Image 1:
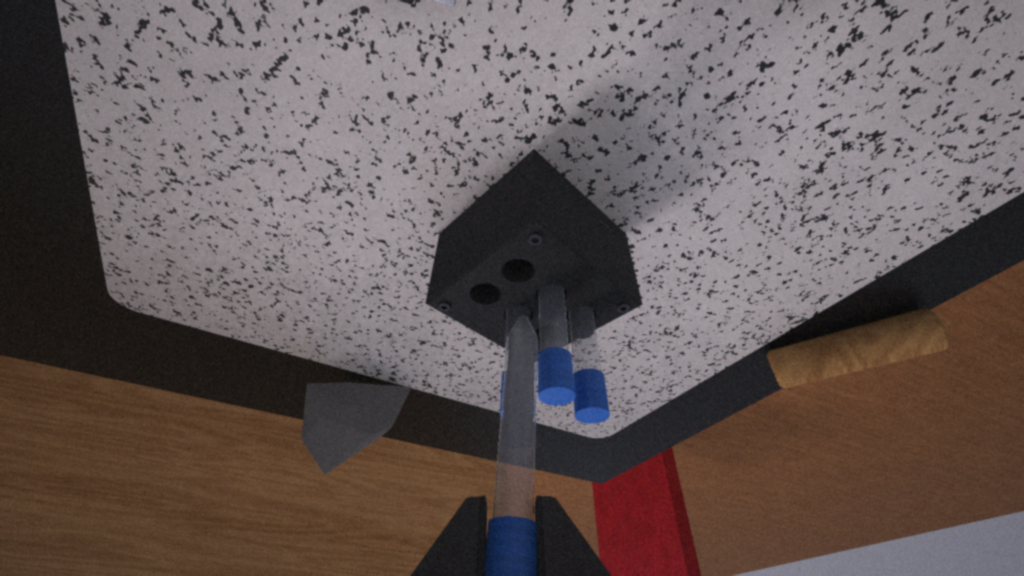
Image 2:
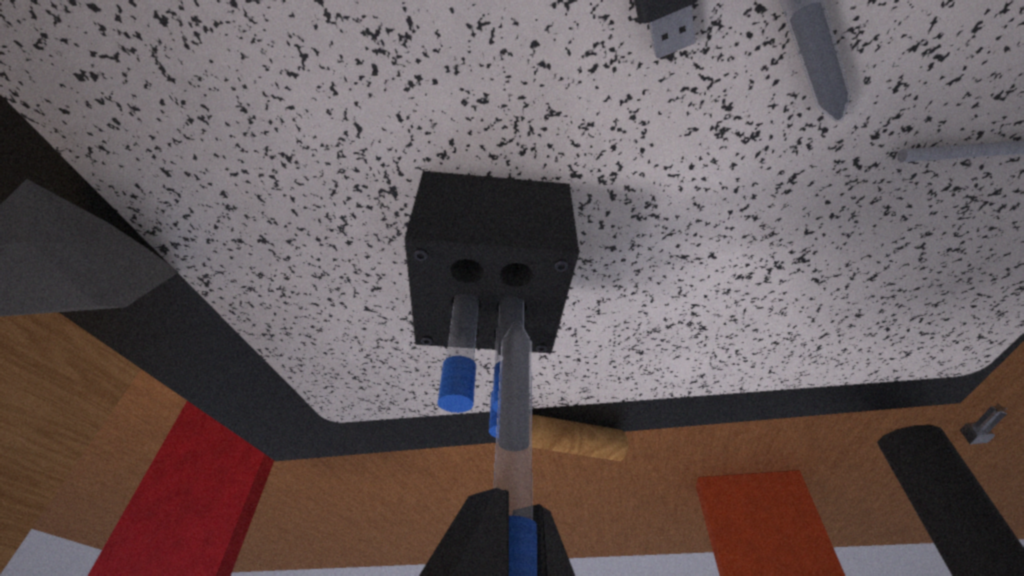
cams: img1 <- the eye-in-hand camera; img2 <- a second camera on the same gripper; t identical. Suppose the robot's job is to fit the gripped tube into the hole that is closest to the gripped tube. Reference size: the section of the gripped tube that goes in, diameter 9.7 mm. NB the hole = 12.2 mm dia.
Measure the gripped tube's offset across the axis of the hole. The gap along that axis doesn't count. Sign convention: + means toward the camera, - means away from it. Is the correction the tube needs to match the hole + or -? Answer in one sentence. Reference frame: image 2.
The correction is +.
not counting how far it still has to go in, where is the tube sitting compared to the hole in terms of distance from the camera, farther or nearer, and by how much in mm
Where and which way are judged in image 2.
farther, 2.3 mm
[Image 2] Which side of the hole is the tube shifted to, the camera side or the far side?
The far side, 2.3 mm.
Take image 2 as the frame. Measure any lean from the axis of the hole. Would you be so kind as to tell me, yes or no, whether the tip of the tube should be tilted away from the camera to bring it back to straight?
No
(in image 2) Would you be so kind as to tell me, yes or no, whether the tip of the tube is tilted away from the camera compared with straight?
Yes
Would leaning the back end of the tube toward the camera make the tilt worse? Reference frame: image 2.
Yes
